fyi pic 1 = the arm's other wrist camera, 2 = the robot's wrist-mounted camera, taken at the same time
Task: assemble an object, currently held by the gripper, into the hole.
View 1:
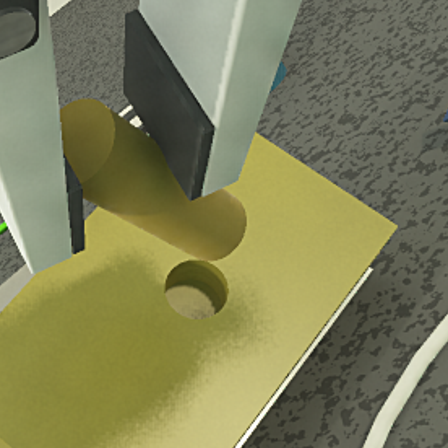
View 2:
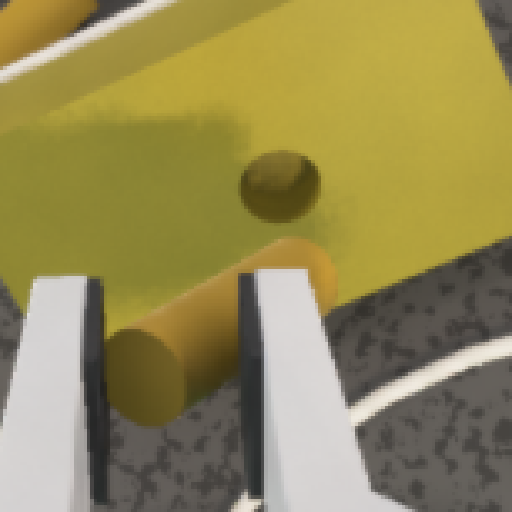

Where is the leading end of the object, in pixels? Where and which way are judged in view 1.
(213, 226)

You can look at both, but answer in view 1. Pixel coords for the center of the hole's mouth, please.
(196, 288)

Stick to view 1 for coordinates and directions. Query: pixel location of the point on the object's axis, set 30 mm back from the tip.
(112, 164)

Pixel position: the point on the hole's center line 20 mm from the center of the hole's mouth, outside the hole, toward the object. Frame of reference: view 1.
(207, 245)

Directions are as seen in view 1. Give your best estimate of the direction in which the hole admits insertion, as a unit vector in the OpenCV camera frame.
[0.00, 0.41, 0.91]

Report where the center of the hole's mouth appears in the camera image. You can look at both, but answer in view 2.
(280, 187)

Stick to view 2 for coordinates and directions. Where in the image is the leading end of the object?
(298, 279)

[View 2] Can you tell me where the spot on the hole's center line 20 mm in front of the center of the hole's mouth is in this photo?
(292, 251)

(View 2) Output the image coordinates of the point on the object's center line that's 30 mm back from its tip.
(180, 354)

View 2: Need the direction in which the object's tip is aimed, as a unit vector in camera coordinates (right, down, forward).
[0.55, -0.29, 0.79]

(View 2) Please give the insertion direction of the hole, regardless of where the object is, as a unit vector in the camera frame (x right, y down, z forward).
[0.00, -0.50, 0.87]

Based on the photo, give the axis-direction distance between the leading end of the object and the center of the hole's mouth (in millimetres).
27.5 mm

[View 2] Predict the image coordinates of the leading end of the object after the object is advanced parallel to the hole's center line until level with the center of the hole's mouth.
(280, 188)

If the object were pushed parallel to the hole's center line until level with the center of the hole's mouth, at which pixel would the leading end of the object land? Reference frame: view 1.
(197, 289)

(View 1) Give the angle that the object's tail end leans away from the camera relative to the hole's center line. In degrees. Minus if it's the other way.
-16

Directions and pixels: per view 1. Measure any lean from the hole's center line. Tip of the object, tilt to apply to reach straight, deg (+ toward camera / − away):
16°

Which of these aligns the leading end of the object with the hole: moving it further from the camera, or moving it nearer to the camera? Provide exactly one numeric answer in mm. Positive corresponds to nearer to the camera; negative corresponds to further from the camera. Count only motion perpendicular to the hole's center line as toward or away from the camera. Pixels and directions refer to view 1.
0.0

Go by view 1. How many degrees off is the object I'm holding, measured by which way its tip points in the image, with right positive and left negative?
31°

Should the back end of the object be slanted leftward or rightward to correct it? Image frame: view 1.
It should be slanted rightward.

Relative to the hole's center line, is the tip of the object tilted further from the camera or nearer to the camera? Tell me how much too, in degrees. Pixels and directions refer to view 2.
Further, 17°

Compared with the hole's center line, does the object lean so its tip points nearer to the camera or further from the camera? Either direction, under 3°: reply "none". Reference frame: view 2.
Further
